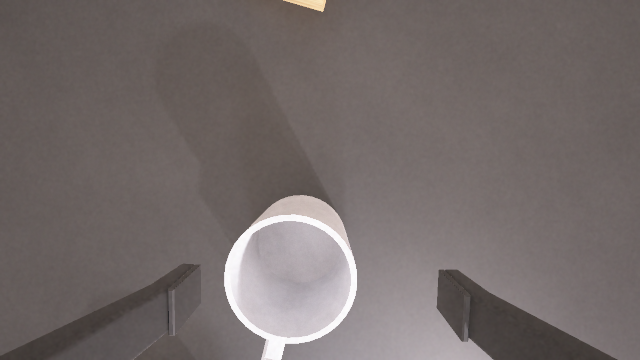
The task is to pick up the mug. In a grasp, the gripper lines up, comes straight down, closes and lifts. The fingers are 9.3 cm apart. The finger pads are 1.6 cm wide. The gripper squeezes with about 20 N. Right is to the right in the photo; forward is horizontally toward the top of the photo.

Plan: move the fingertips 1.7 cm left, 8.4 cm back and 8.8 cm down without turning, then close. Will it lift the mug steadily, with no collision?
Yes.

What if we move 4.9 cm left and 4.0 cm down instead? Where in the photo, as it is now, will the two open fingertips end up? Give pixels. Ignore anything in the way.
(137, 251) and (315, 255)

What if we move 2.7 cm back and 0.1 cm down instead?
(204, 347) and (434, 352)
